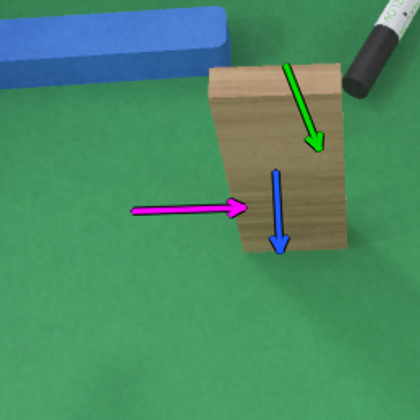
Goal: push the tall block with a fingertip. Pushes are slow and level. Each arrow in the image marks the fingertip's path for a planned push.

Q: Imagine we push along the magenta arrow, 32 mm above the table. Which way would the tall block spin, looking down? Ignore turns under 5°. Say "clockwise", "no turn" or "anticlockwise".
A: no turn
